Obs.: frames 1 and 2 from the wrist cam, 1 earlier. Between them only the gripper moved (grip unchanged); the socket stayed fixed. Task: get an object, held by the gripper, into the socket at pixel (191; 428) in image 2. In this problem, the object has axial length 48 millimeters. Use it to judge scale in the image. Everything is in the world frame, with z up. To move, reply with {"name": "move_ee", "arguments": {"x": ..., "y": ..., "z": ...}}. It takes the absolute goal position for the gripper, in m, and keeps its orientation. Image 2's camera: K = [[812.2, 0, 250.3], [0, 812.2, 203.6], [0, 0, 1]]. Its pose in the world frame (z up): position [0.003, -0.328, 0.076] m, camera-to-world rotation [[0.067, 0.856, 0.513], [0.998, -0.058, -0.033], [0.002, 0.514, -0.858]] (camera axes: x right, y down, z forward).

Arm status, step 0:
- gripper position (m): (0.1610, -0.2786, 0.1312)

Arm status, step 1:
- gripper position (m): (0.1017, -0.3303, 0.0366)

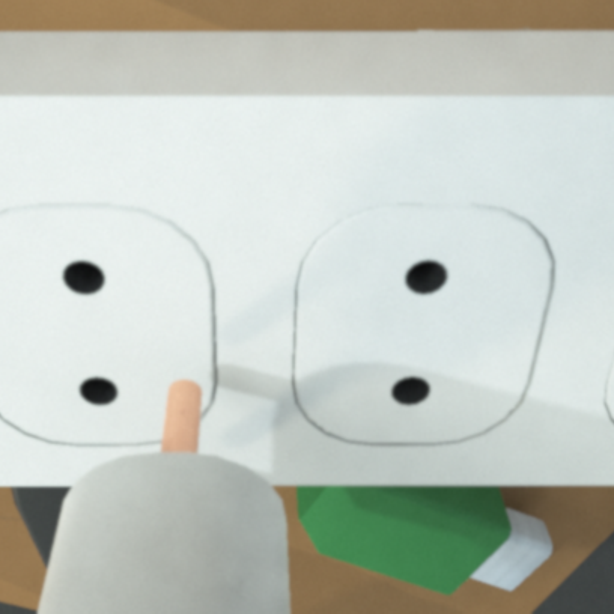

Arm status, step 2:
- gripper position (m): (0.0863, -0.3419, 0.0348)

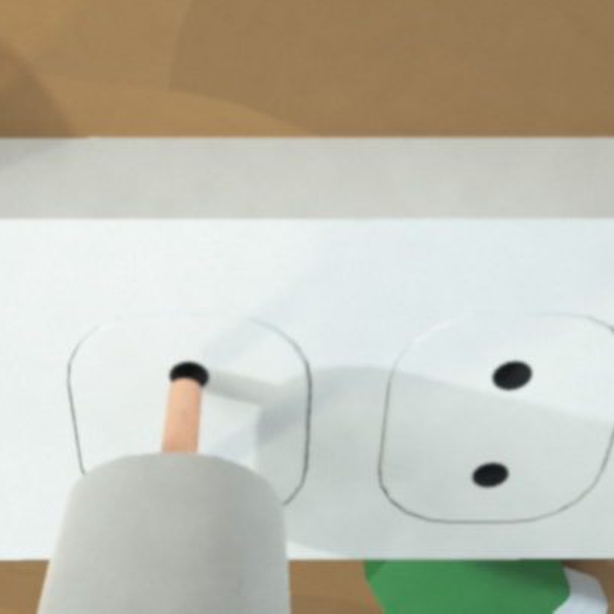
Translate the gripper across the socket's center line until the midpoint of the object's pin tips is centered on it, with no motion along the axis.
{"name": "move_ee", "arguments": {"x": 0.0865, "y": -0.3416, "z": 0.0348}}
